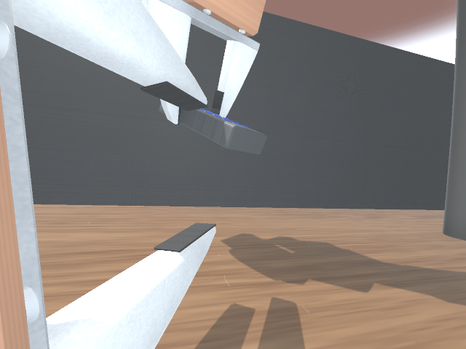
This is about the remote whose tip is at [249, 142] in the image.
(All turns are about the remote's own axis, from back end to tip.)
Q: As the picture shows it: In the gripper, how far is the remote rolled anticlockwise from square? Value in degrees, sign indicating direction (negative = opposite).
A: -9
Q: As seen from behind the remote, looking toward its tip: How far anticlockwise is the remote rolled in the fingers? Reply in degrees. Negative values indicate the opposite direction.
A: +9
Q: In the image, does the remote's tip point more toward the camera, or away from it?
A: toward
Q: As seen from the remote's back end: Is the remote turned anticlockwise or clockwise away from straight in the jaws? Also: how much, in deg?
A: 9° anticlockwise
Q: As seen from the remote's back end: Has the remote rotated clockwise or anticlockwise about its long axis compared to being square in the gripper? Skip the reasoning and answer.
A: anticlockwise
